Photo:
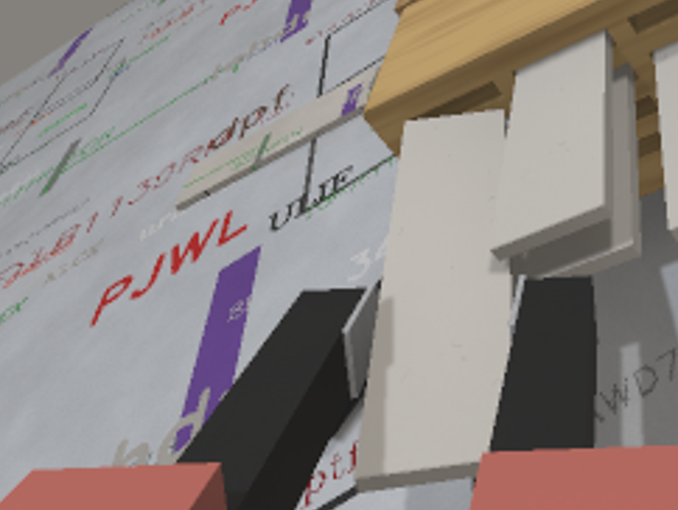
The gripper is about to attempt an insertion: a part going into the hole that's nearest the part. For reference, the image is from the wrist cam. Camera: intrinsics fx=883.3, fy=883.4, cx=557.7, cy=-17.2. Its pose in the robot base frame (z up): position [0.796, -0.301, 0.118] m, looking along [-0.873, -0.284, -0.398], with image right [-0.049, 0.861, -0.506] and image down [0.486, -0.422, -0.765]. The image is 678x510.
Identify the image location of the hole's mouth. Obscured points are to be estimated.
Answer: (454, 109)

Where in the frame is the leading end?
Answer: (455, 120)

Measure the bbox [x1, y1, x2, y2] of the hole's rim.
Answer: [404, 81, 504, 136]

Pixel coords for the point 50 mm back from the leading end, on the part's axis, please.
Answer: (447, 279)

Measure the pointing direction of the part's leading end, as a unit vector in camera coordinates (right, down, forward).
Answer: [-0.08, -0.41, 0.91]

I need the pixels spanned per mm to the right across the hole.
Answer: 4.4

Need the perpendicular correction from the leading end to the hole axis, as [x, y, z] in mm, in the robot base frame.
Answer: [0.0, -0.4, 0.9]

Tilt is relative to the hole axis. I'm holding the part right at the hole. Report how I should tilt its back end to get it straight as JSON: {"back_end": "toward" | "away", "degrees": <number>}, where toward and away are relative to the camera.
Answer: {"back_end": "away", "degrees": 6}

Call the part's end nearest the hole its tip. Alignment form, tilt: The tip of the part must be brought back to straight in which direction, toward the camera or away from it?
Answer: The tip must be brought back 6° toward the camera.

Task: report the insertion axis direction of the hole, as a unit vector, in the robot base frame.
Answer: [-1.00, 0.00, 0.00]

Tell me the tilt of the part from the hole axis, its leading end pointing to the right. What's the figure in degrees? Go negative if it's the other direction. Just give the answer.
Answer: -6

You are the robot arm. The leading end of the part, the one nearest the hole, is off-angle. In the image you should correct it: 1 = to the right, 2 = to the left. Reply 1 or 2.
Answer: 1

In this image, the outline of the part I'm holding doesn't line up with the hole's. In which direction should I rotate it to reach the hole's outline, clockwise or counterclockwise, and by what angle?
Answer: Counterclockwise, 25°.

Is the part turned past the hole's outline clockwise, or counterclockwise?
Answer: clockwise
